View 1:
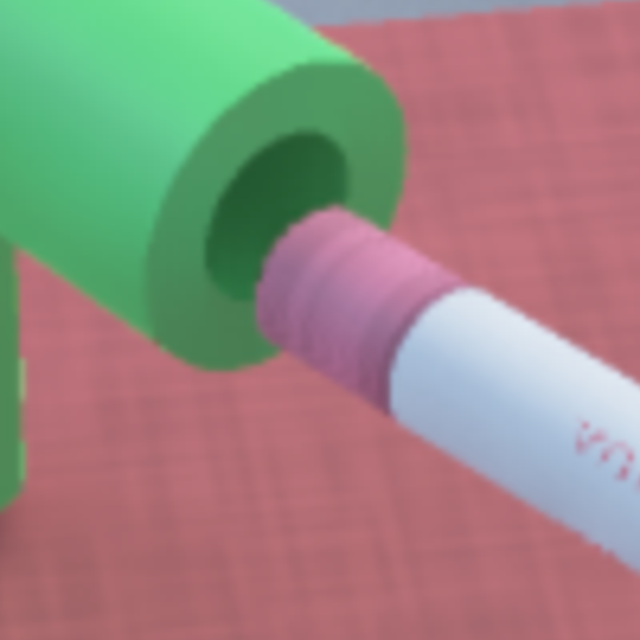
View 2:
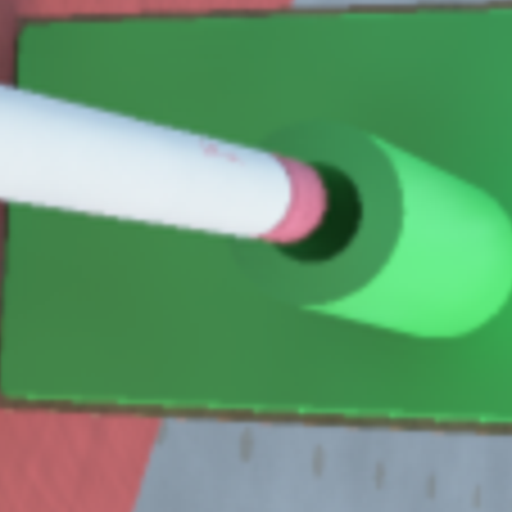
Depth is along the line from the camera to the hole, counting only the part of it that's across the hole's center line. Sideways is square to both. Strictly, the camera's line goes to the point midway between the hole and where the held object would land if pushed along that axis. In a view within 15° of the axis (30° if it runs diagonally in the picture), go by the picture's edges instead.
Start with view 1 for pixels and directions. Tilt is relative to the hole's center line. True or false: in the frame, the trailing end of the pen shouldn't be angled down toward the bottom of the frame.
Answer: False

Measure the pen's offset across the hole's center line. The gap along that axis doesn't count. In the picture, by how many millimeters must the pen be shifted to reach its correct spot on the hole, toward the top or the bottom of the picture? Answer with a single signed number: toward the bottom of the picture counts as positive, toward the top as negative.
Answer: -2 mm

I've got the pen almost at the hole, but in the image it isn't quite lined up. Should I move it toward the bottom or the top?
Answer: top

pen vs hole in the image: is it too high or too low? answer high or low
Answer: low

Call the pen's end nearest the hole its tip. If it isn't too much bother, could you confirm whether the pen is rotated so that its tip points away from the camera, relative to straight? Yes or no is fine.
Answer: No

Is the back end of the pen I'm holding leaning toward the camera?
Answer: No.

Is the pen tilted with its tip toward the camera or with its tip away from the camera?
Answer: It's tilted 2° with its tip toward the camera.
